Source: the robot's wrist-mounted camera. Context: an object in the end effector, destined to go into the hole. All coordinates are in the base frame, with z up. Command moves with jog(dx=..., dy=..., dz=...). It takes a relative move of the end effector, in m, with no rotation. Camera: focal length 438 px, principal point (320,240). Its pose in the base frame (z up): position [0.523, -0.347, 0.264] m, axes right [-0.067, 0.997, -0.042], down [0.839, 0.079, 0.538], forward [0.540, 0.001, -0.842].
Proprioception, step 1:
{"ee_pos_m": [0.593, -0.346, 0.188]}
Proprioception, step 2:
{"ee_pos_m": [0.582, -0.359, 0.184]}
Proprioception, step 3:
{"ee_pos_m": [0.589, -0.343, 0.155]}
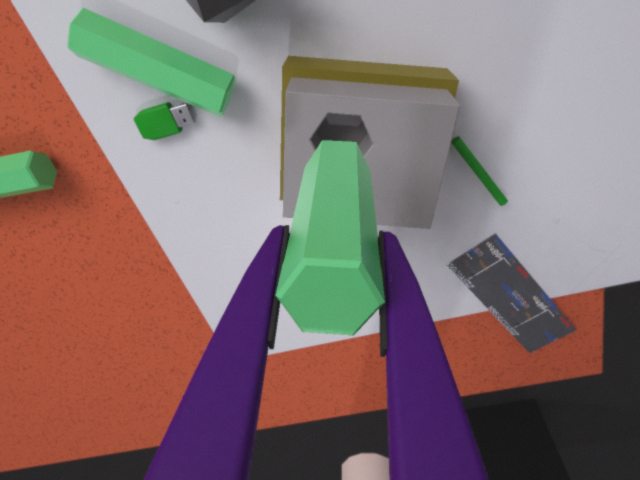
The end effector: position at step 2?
[0.582, -0.359, 0.184]
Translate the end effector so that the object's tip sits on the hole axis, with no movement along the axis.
jog(dx=0.004, dy=0.002, dz=0.000)
